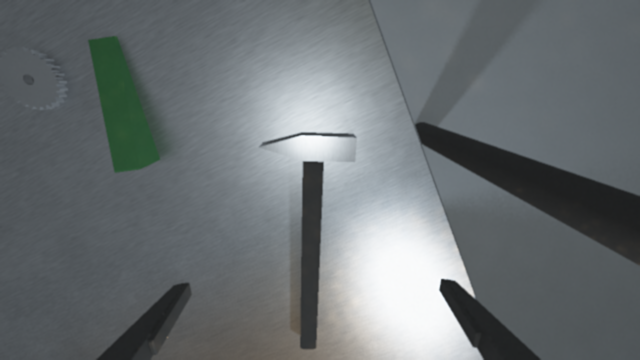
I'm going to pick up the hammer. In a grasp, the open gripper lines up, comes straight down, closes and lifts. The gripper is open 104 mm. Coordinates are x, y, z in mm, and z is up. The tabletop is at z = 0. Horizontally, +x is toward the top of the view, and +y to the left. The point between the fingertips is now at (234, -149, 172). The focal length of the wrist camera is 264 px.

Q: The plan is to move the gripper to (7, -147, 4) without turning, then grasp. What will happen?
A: It swings in the fingers, since they grip too far from its center of mass.
